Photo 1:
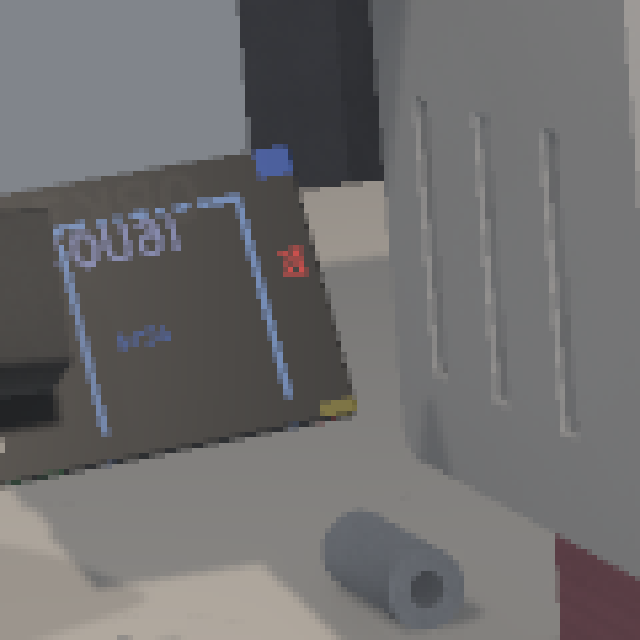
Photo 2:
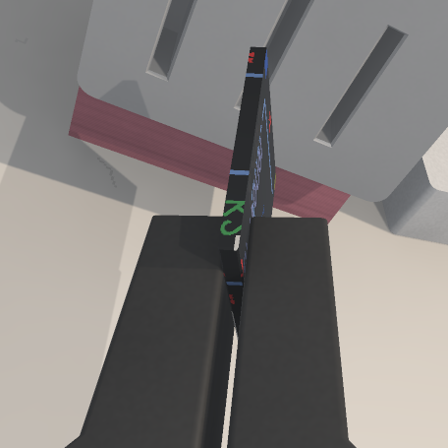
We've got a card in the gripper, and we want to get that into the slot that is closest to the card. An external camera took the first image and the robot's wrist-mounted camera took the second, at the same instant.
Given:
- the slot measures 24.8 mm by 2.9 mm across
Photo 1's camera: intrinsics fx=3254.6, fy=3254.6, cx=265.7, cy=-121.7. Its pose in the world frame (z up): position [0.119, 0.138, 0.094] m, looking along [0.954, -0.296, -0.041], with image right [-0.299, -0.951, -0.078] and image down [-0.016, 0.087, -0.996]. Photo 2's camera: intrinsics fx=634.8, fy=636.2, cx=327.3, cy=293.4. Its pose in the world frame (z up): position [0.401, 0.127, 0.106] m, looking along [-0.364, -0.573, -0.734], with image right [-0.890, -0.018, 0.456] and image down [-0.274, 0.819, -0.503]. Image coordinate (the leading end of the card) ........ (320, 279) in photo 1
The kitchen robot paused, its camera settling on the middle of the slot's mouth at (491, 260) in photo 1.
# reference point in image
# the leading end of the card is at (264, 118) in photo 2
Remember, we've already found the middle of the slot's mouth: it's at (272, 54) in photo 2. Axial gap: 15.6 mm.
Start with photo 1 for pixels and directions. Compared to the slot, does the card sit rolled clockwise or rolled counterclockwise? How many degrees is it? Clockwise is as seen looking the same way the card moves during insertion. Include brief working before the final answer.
Across its leading end, its midline runs from (285, 149) to (356, 413)
Matched to the slot, that would run from (302, 141) to (337, 416)
So it's rolled about 26° counterclockwise
Answer: 26 degrees counterclockwise
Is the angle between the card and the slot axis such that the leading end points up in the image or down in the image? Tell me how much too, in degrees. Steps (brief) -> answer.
Leading end at (320, 279)
20 mm back along its center line: (95, 321)
If it were straight, that would be at (94, 308)
The difference has a component of 12.6 px down in the image
At about 12.04 px/mm, that's 12.6 / 12.04 = 1.0 mm
Its tail end leans asin(1.0 / 20) = 3° that way, so its leading end points up in the image
Answer: 3 degrees up
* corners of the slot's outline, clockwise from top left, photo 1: (474, 116), (486, 119), (507, 404), (495, 398)
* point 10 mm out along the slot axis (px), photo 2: (268, 94)
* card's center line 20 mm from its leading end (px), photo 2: (250, 228)
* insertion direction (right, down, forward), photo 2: [0.02, -0.82, 0.57]
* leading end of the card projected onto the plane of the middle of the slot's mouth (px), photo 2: (272, 52)
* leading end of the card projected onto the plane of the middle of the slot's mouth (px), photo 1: (489, 257)
